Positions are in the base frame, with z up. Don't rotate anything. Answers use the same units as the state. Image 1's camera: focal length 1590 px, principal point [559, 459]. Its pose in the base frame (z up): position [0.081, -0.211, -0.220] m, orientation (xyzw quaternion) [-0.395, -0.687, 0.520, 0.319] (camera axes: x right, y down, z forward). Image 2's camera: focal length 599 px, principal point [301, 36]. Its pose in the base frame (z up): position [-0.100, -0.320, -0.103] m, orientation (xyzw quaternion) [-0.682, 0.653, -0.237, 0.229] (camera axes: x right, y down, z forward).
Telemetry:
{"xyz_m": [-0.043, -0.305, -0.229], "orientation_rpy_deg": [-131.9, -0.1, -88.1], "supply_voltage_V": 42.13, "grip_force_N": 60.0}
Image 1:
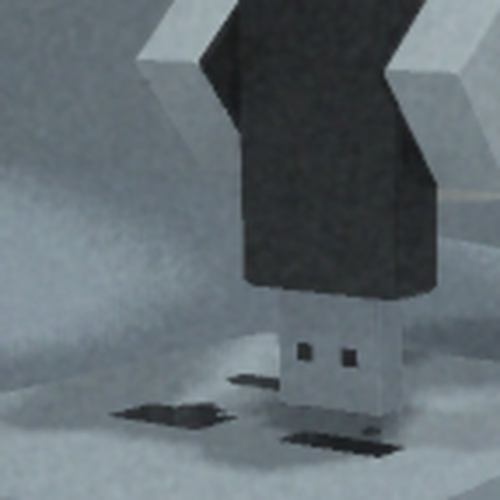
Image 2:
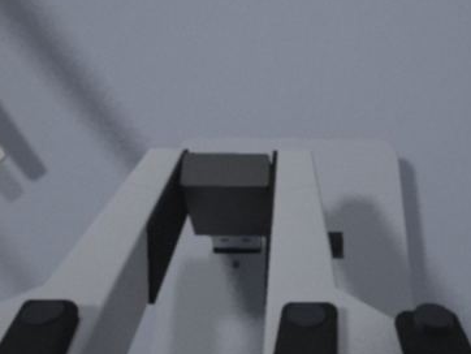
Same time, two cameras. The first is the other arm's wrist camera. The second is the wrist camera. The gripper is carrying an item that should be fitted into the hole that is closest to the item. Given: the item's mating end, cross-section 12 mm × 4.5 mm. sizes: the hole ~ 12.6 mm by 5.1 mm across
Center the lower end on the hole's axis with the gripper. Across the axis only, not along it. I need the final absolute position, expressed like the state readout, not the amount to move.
[-0.043, -0.305, -0.229]

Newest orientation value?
[-131.9, -0.1, -88.1]
